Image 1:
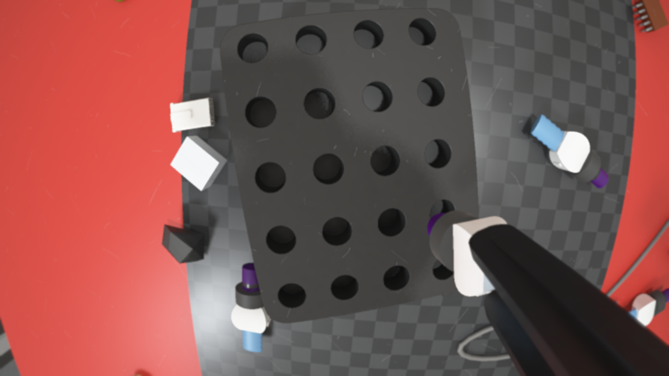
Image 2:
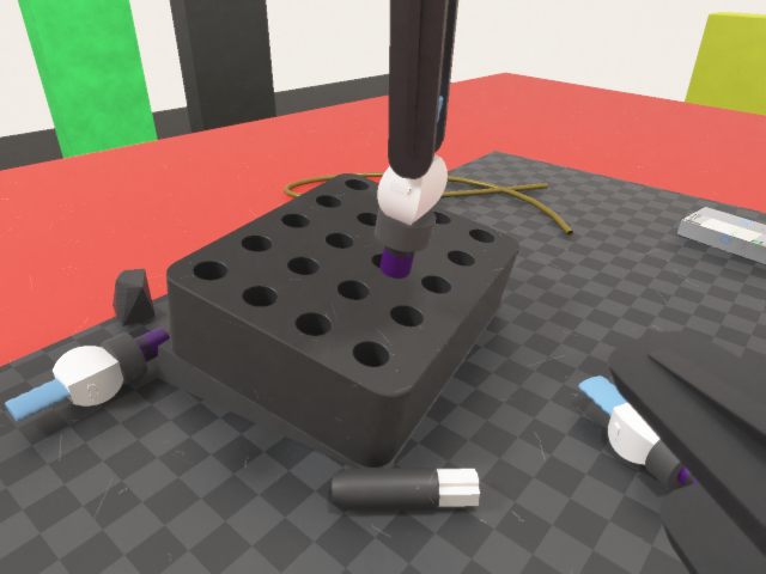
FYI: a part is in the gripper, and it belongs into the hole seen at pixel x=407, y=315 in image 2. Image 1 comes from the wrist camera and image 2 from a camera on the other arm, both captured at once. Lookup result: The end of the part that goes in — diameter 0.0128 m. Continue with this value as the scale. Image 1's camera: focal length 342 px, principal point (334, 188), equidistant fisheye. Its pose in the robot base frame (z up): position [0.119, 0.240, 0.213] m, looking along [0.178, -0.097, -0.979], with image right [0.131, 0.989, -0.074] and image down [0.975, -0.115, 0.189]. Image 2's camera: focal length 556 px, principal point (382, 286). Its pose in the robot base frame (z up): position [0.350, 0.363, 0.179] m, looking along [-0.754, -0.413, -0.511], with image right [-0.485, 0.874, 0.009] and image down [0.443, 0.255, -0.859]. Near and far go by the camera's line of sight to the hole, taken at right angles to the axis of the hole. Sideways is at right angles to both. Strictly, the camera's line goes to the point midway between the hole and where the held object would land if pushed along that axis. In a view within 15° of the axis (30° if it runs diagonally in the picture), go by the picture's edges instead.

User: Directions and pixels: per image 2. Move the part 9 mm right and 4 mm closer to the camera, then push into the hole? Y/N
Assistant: Yes. It's already straight, so go ahead.
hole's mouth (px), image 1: (442, 213)
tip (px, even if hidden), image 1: (439, 226)
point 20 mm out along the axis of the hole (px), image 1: (460, 223)
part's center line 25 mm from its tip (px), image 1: (463, 243)
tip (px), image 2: (395, 270)
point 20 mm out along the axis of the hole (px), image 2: (416, 277)
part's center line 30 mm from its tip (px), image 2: (408, 206)
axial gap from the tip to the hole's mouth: 19 mm
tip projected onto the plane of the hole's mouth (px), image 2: (387, 305)
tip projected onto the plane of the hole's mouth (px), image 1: (424, 216)
